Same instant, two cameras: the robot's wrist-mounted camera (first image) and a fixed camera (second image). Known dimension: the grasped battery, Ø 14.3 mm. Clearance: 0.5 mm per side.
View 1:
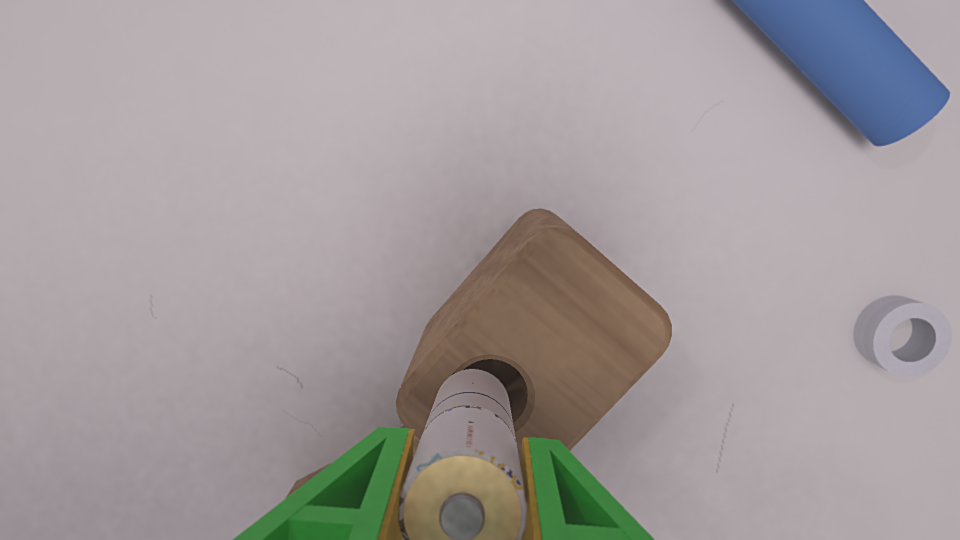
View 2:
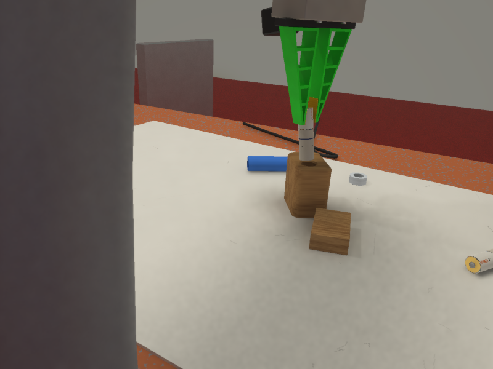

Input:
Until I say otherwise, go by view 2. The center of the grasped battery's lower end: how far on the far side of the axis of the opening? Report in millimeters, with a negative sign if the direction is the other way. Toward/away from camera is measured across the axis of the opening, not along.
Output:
-2.7
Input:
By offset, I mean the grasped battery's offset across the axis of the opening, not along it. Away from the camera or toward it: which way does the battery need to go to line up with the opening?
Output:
away
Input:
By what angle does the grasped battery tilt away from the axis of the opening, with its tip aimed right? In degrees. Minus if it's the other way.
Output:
7
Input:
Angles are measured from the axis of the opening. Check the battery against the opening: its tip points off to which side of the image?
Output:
Right
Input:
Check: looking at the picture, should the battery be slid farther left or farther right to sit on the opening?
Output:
Farther right
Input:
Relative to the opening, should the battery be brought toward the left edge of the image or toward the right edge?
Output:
It should be brought toward the right edge.
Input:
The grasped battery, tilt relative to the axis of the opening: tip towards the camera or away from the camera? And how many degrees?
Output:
towards, 6°
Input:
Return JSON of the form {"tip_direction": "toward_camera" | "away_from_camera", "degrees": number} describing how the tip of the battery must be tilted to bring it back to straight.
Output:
{"tip_direction": "away_from_camera", "degrees": 6}
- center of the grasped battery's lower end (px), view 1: (472, 405)
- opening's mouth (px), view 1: (490, 397)
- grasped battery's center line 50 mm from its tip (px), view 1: (462, 514)
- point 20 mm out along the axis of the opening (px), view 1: (489, 443)
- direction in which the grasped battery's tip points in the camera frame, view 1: [0.01, -0.01, 1.00]
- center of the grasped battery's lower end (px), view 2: (306, 159)
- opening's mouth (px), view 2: (308, 163)
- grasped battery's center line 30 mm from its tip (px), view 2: (305, 128)
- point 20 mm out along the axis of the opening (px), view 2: (310, 143)
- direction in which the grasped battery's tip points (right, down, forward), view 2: [0.07, 0.96, 0.28]
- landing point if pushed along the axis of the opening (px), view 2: (306, 163)
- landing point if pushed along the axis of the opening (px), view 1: (473, 396)
